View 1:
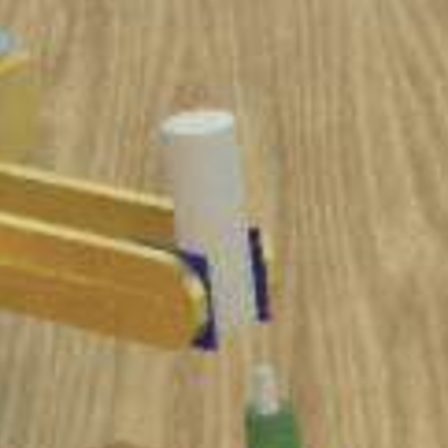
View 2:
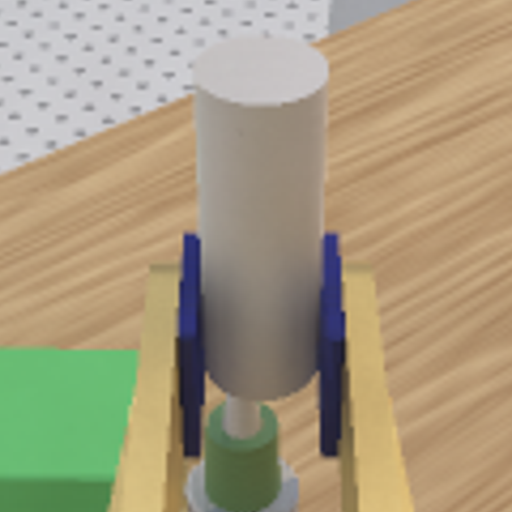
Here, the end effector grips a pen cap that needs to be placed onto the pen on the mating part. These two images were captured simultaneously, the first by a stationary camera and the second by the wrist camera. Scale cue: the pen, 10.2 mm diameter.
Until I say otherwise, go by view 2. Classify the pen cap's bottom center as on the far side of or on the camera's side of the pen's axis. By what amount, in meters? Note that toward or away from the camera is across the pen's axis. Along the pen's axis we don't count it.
camera's side, 0.0069 m

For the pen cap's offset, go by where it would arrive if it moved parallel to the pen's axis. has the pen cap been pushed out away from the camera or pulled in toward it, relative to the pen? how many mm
pulled in toward the camera, 6.9 mm

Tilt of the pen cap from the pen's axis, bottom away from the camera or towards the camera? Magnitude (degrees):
0.0°

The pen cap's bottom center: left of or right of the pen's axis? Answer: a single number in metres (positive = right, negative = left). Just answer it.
+0.0023

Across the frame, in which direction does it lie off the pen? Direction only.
right

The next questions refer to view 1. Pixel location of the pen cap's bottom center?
(222, 320)

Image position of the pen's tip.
(264, 369)

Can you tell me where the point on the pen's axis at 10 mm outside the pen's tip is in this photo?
(258, 318)

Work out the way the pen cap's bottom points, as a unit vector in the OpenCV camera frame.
[0.14, 0.97, 0.22]

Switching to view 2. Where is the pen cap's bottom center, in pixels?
(261, 363)

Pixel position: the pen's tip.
(241, 380)

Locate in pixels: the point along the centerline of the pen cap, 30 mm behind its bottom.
(261, 141)

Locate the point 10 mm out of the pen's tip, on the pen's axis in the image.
(241, 318)

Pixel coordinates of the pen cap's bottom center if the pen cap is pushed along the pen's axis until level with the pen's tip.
(261, 420)

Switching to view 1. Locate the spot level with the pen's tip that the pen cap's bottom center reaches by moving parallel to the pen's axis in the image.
(227, 366)
